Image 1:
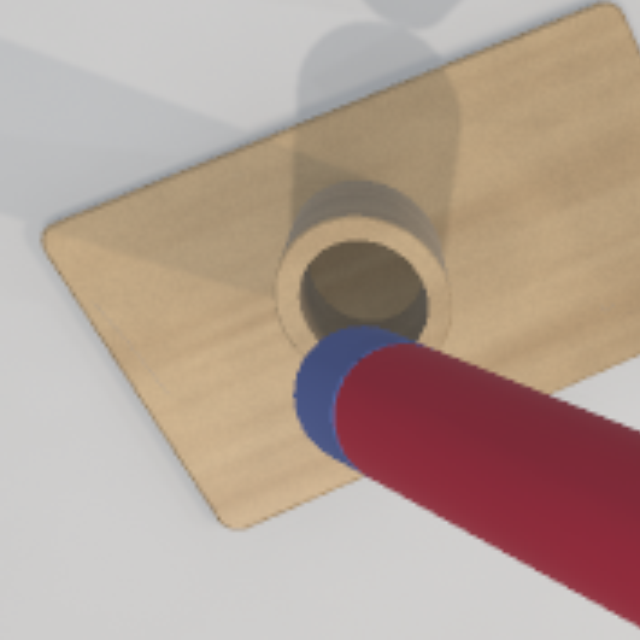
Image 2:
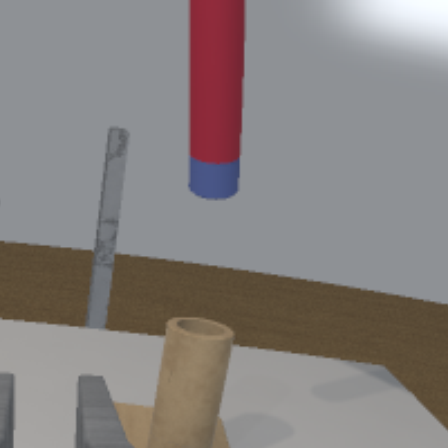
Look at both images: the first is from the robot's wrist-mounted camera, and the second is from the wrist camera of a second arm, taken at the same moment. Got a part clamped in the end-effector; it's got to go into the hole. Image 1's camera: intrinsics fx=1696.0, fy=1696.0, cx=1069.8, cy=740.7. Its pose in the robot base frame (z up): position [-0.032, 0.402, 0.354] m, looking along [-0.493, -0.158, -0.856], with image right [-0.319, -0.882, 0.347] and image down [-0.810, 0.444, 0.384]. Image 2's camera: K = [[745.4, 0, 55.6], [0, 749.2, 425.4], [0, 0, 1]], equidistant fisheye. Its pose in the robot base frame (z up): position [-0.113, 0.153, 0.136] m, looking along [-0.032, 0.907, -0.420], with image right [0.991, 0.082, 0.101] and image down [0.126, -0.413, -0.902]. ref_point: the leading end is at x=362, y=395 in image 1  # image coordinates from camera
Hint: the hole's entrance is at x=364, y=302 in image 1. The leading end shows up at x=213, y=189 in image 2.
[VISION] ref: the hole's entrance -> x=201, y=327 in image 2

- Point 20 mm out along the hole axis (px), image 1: x=363, y=324
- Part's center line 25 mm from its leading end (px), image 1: x=442, y=432
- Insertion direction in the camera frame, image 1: [-0.35, -0.38, 0.86]
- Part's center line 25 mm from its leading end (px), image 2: x=215, y=126
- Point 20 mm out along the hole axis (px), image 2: x=209, y=276
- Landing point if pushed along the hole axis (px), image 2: x=192, y=324
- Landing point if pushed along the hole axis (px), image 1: x=365, y=326
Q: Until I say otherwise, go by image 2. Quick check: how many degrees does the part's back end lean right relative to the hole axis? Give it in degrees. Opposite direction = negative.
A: -5
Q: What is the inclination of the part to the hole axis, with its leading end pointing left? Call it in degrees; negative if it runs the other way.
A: -5
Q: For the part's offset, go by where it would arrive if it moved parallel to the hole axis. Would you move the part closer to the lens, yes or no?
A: Yes
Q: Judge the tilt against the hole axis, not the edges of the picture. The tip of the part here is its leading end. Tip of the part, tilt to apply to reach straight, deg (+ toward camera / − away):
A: 21°
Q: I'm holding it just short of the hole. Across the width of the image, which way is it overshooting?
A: To the left.
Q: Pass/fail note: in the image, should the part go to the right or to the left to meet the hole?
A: To the right
